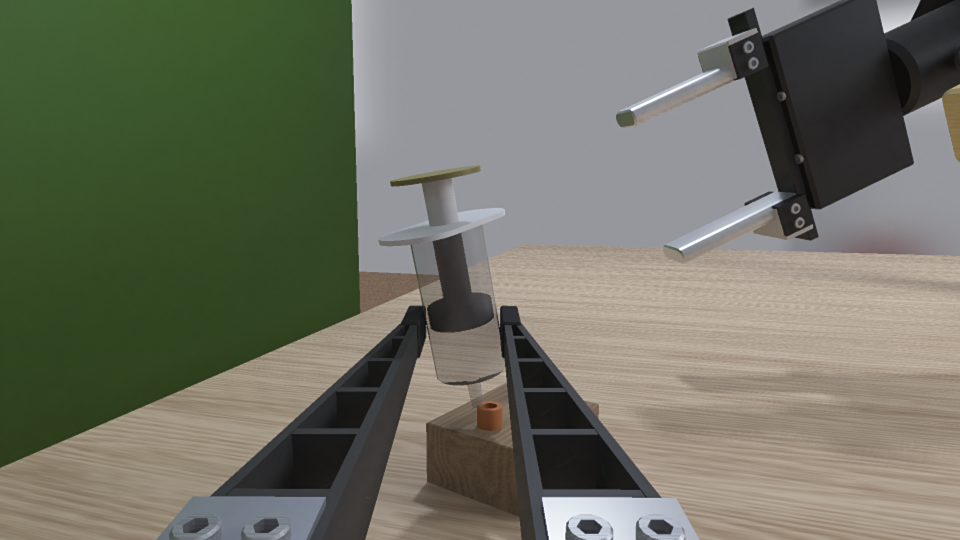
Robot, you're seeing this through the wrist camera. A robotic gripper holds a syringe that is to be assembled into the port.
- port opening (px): (489, 405)
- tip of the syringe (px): (477, 405)
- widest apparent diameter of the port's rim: 15 px
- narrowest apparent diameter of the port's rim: 6 px
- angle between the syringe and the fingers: 89 degrees
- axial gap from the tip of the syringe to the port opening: 0.5 mm
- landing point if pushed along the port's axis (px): (477, 406)
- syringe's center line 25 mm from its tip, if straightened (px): (477, 330)

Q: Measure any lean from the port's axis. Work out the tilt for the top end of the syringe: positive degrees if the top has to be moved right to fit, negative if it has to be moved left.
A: +10°

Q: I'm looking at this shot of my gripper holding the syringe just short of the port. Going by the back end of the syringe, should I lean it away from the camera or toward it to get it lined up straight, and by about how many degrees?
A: Away from the camera, 5°

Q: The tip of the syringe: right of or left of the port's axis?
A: left
